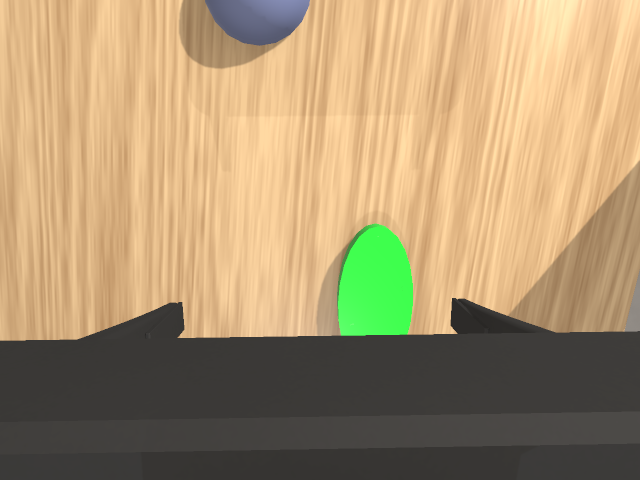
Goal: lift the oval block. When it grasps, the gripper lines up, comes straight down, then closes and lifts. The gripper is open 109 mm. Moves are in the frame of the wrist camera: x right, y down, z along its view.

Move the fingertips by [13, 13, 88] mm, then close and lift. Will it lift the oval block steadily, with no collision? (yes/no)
no
